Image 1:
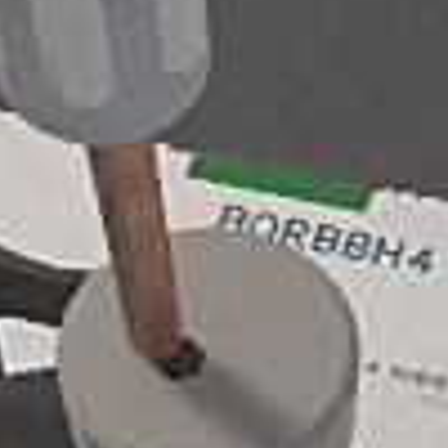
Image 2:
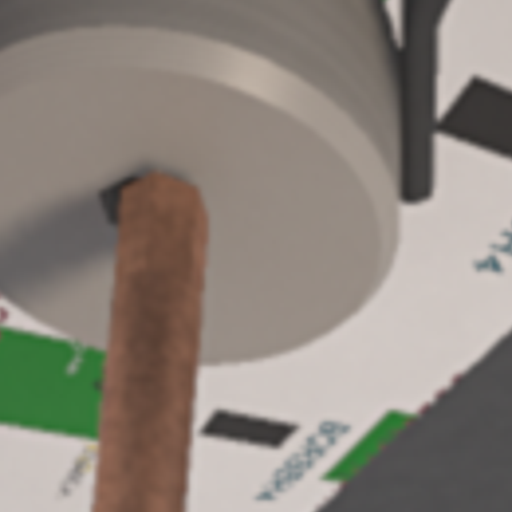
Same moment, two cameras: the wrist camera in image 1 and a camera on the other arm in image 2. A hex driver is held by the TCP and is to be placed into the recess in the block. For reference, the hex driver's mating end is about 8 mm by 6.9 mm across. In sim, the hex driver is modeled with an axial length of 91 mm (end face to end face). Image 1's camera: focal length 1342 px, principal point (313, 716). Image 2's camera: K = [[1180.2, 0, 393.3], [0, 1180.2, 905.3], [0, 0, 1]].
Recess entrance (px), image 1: (178, 358)
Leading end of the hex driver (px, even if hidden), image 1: (156, 341)
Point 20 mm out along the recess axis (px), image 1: (166, 266)
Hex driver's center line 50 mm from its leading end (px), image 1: (108, 82)
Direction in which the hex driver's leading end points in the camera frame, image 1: [0.00, 0.30, 0.95]
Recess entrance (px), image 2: (141, 207)
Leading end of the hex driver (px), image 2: (167, 200)
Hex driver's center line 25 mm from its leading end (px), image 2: (144, 457)
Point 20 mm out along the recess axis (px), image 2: (135, 410)
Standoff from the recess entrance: 1 mm
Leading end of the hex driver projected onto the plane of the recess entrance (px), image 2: (167, 188)
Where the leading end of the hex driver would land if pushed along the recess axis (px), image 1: (157, 345)
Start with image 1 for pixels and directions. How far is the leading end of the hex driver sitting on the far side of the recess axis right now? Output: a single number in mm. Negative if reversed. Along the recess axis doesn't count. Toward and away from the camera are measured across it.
3
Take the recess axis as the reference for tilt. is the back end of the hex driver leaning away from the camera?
no
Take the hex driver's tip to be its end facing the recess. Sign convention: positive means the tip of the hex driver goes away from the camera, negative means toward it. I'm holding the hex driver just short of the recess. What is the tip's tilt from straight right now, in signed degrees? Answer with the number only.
3
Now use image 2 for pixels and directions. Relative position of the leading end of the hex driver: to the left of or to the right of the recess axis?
Right
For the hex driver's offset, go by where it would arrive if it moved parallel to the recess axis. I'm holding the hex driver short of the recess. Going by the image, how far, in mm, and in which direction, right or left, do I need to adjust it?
2 mm, left
